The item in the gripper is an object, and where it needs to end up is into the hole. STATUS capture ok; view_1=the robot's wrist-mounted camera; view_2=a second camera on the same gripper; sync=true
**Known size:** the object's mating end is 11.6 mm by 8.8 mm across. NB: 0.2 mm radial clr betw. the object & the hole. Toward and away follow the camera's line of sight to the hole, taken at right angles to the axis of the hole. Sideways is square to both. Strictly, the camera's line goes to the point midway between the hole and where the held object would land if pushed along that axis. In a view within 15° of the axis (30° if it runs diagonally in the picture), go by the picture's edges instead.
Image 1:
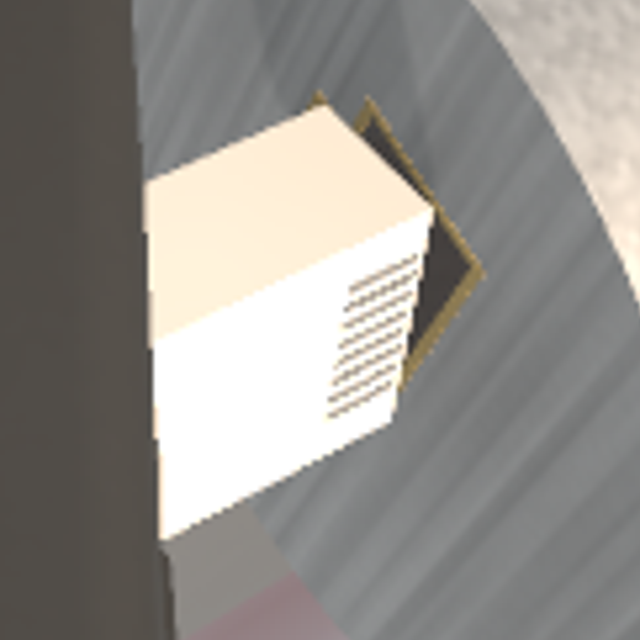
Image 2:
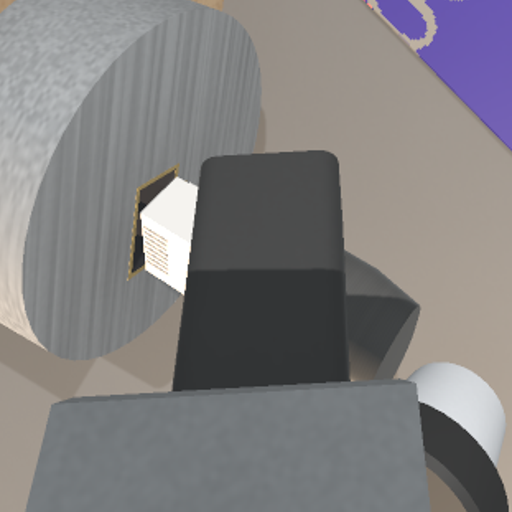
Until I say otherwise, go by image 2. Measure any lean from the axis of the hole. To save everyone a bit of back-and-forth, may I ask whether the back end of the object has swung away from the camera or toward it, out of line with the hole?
Away

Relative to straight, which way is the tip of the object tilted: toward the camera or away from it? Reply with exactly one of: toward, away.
toward

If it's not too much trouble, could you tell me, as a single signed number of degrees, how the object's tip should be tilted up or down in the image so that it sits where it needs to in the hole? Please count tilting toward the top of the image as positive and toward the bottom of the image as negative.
-5°

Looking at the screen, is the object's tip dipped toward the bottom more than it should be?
No

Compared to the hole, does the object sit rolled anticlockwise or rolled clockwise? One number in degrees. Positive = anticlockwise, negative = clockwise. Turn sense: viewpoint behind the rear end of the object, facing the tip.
+21
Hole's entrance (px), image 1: (382, 253)
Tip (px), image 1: (362, 261)
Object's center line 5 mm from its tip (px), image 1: (263, 309)
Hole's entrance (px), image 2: (153, 220)
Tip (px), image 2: (159, 223)
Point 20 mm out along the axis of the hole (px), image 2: (292, 287)
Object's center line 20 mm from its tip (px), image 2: (295, 307)
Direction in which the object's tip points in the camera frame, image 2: [-0.85, -0.41, 0.34]
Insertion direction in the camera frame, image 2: [-0.87, -0.30, 0.38]
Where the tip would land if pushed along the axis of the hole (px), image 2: (154, 220)
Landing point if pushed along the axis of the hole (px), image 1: (380, 252)
